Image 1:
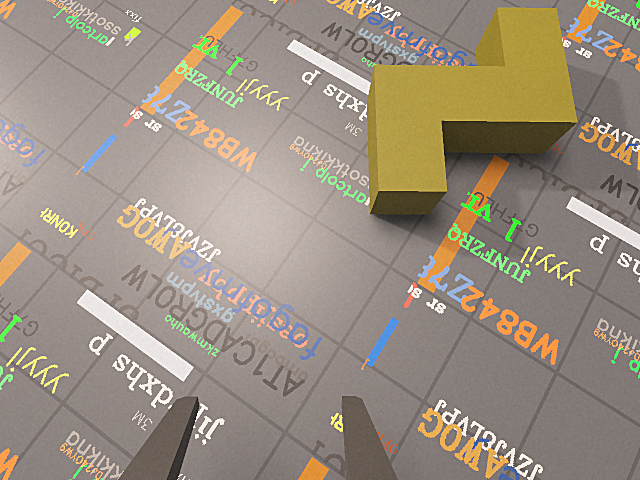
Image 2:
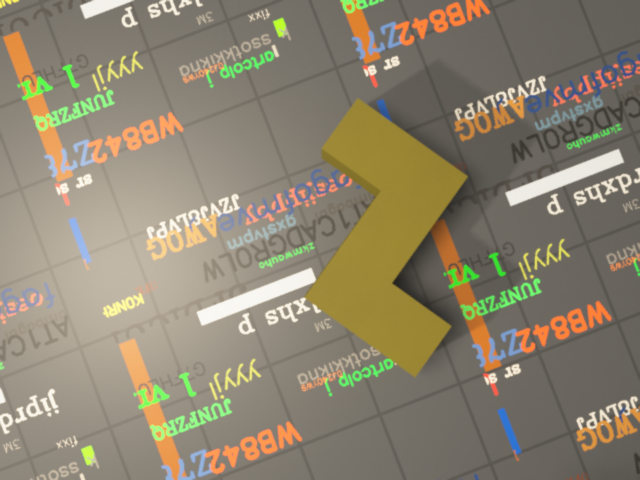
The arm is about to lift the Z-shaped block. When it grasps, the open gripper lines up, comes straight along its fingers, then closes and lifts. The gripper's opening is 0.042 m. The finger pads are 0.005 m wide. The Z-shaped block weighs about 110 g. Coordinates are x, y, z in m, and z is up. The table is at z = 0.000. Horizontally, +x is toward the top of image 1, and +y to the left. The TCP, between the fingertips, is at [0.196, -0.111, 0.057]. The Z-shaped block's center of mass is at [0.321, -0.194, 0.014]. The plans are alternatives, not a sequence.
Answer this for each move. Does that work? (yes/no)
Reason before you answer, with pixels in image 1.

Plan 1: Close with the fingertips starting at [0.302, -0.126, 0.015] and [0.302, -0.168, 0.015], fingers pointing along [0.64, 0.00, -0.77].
Open fingertips: [320, 145] and [411, 145]
Their height above the table: 0.015 m
Way in: a finger hits the Z-shaped block at [429, 157].
Answer: no

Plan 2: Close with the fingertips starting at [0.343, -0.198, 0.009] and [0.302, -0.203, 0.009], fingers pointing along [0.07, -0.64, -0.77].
Open fingertips: [464, 78] and [482, 153]
Their height above the table: 0.009 m
Way in: clear.
The fingers overlap it by 0.027 m from their tips.
Width at the pads: 0.030 m
Once gripped, the pads press on it head-on.
Weight: about 110 g
Center of mass: [463, 111]
The pads can hold that.
Answer: yes

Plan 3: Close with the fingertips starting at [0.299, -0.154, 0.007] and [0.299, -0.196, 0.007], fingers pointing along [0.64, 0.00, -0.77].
Open fingertips: [378, 159] and [465, 159]
Their height above the table: 0.007 m
Way in: a finger hits the Z-shaped block at [378, 180].
Answer: no
